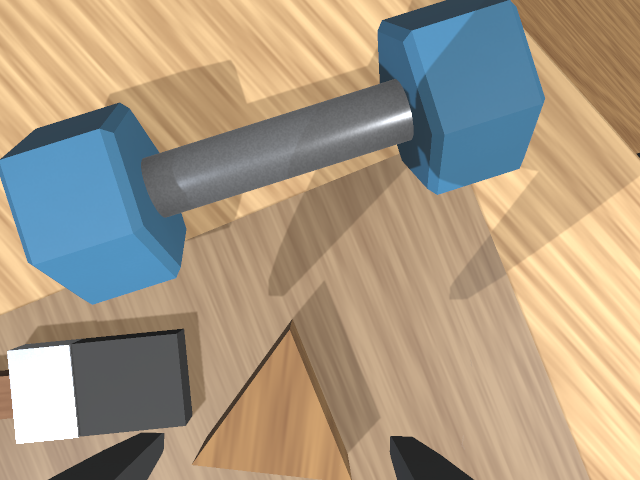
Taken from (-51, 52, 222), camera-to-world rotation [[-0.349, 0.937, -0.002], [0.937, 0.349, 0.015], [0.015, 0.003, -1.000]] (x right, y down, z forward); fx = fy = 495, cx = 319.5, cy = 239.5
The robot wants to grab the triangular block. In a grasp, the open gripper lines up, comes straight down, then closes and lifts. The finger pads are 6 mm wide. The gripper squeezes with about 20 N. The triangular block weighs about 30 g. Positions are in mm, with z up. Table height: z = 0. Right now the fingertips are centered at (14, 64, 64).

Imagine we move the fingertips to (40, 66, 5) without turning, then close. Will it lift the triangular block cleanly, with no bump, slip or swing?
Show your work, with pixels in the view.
Open fingertips: (188, 444) and (352, 446)
Their height above the table: 5 mm
Way in: clear.
The fingers overlap it by 22 mm from their tips.
Width at the pads: 62 mm
Once gripped, the pads press on it about 10° from head-on.
Weight: about 30 g
Center of mass: (280, 413), 19 mm horizontally from the middle of where it's gripped
The pads can hold that.
Answer: Yes.

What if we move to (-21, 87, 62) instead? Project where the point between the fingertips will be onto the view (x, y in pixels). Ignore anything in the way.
(382, 362)
